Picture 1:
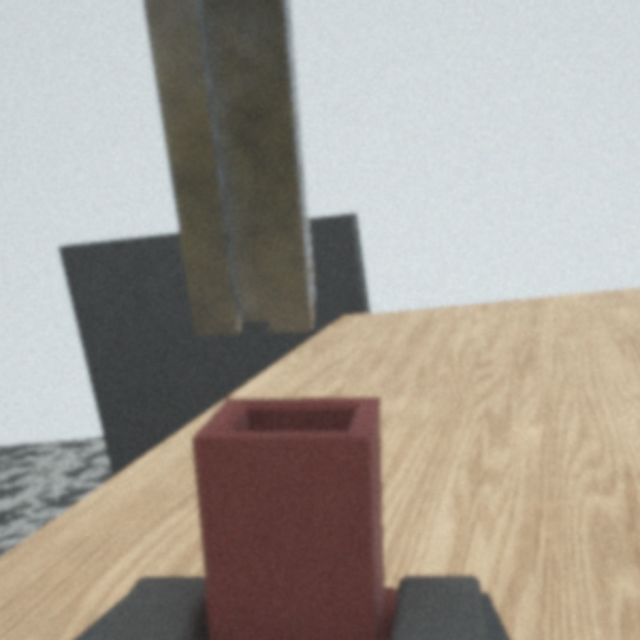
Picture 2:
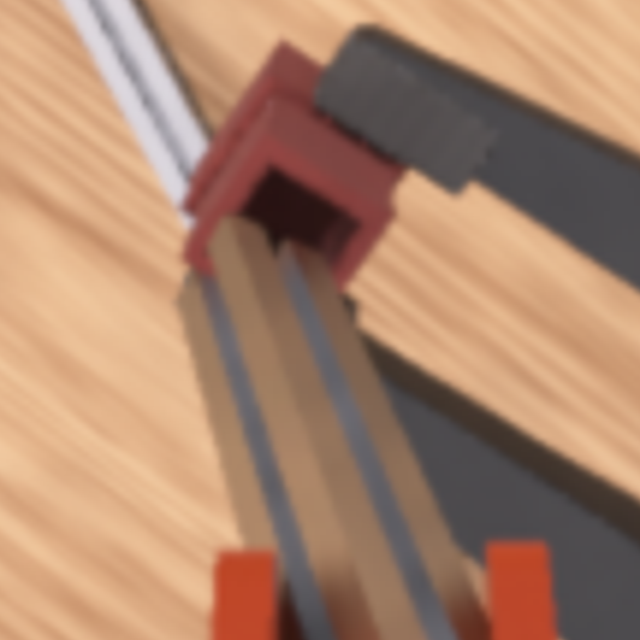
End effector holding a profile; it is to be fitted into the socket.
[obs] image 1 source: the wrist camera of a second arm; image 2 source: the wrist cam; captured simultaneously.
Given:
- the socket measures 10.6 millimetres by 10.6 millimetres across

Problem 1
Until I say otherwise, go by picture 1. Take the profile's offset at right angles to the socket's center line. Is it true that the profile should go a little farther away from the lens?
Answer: No

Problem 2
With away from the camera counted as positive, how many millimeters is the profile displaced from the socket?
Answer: 2.3 mm

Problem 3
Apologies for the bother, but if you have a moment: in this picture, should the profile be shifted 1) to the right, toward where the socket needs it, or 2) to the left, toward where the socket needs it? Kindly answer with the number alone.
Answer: 1

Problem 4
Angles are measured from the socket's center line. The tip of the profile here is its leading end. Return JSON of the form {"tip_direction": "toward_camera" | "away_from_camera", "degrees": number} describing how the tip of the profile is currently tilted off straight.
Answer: {"tip_direction": "away_from_camera", "degrees": 13}

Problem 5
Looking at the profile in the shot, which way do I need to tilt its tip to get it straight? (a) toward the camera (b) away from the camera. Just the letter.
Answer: a

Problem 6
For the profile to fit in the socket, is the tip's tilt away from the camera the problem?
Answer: Yes

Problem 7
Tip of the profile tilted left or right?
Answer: Right

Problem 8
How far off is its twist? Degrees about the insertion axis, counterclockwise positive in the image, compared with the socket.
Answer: +5

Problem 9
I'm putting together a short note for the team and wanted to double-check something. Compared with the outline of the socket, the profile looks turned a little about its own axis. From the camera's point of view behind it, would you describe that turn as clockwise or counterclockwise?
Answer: Counterclockwise

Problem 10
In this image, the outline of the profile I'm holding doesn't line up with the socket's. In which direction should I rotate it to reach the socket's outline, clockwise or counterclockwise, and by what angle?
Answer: Clockwise, 5°.
